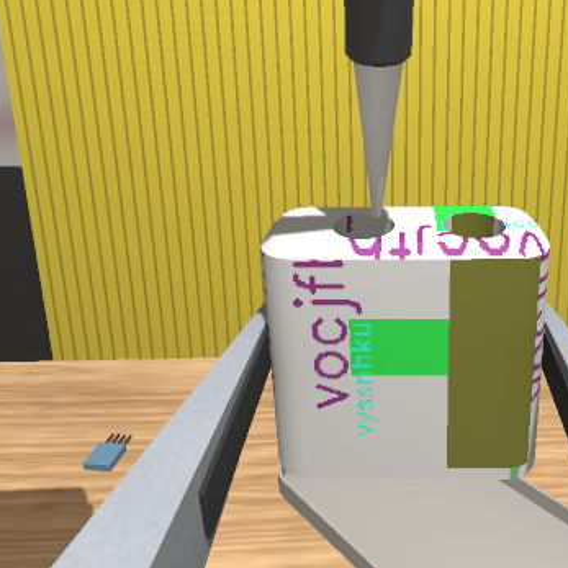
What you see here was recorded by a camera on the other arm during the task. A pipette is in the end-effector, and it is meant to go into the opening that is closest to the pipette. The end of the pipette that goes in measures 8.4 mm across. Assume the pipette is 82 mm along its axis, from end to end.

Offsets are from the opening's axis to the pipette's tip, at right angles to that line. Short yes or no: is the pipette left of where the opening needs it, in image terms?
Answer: No

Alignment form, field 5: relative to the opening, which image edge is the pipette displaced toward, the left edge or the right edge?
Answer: Right edge

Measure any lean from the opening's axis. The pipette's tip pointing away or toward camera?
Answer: away
